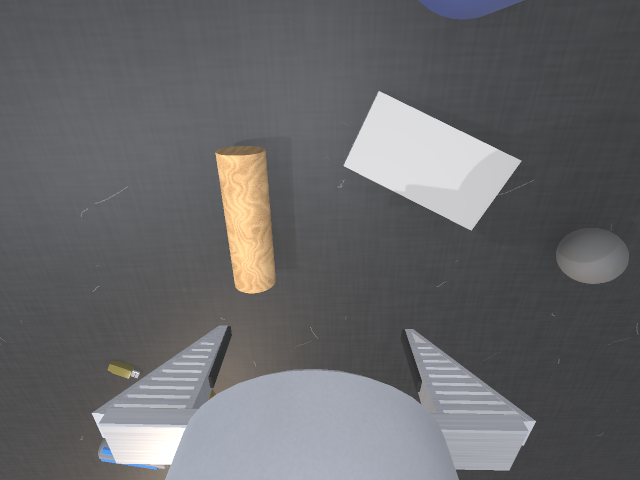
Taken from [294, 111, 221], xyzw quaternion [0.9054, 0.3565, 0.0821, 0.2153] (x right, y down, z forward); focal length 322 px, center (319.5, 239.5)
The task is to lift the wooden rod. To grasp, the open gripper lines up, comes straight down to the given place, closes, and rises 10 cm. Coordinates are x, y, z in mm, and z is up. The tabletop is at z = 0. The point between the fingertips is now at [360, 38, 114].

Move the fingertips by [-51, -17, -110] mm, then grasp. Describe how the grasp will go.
It's held firmly, and lifts cleanly.

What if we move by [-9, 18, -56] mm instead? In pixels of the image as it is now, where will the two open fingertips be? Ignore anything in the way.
[261, 234] and [392, 237]

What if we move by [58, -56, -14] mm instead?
[260, 418] and [386, 420]

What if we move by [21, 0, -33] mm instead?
[278, 308] and [413, 311]

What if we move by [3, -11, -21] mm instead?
[233, 316] and [379, 318]
